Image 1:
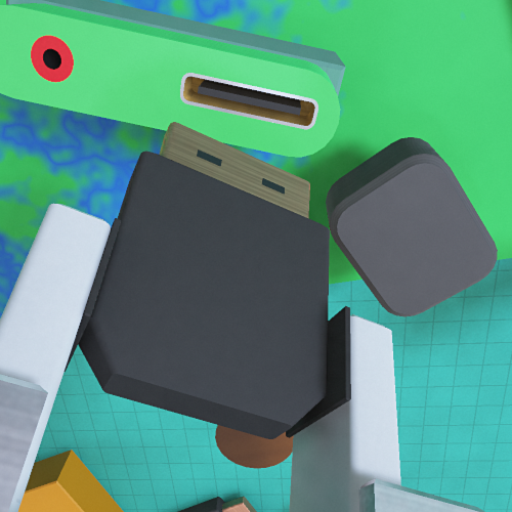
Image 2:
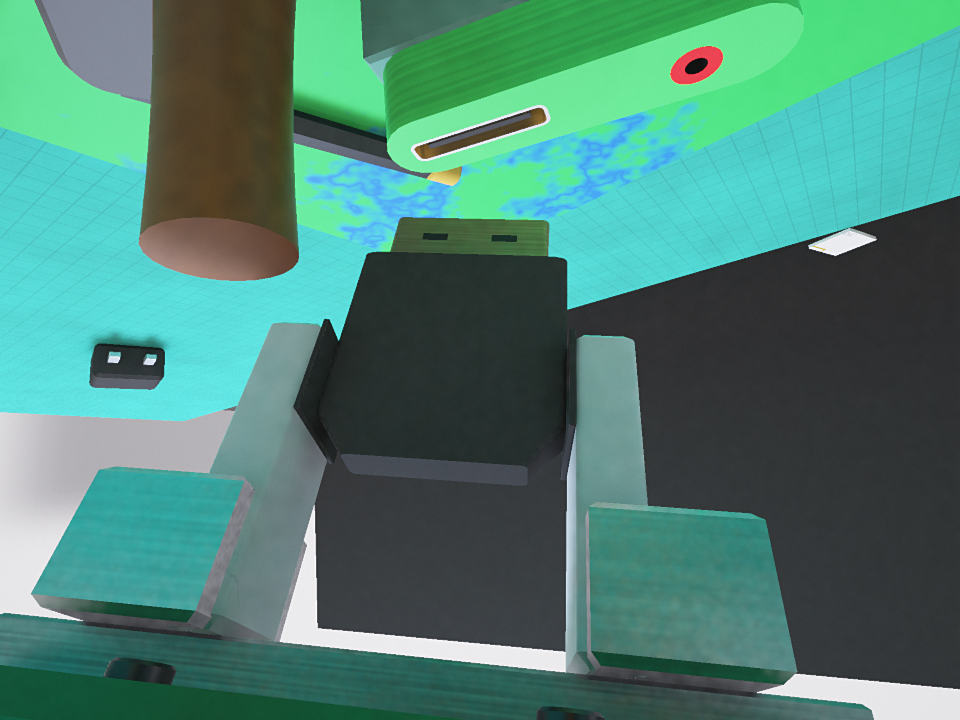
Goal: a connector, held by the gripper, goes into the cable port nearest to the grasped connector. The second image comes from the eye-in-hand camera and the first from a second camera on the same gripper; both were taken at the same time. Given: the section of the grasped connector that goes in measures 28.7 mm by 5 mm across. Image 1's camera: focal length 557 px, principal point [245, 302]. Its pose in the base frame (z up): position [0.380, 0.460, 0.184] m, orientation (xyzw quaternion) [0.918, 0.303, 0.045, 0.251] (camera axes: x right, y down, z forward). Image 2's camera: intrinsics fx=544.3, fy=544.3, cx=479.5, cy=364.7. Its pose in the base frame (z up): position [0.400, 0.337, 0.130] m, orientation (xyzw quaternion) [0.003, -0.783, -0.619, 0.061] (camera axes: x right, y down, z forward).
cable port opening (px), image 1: [249, 101]
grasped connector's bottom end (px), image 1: [239, 161]
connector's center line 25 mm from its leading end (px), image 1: [222, 264]
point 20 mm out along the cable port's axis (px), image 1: [242, 120]
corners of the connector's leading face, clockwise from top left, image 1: [171, 118], [312, 182], [299, 198], [162, 139]
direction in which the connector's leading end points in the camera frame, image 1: [0.10, -0.81, 0.58]
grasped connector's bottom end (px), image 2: [473, 228]
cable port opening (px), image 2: [478, 134]
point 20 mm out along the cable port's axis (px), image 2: [487, 220]
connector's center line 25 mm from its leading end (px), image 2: [457, 328]
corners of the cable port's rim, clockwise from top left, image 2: [411, 147], [542, 105], [548, 121], [422, 160]
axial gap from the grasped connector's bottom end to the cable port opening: 24 mm
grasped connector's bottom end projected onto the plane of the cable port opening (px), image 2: [462, 117]
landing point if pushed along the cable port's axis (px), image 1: [248, 132]
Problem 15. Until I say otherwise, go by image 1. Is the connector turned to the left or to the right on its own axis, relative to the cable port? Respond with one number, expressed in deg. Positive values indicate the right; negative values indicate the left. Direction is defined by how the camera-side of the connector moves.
17
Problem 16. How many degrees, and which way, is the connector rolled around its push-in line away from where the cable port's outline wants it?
17° clockwise.
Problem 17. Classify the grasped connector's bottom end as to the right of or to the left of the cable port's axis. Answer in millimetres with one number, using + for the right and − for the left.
0
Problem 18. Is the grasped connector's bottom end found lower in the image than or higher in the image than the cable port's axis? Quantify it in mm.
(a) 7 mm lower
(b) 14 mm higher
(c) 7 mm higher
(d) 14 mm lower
a
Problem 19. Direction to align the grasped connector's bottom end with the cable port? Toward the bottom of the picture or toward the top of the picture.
up
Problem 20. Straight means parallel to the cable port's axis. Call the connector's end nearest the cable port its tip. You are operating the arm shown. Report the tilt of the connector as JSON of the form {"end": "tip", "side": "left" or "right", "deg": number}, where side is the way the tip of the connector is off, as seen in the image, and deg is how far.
{"end": "tip", "side": "right", "deg": 2}
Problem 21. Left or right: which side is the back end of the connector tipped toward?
Left
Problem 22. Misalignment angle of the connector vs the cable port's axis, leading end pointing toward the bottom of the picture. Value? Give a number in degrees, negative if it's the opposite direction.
-25
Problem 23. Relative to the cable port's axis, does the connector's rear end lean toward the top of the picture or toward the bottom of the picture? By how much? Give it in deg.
25 degrees down
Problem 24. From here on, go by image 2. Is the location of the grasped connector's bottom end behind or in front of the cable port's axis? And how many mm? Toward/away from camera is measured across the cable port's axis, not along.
6 mm in front
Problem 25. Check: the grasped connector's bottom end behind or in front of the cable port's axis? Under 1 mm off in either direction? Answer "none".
in front
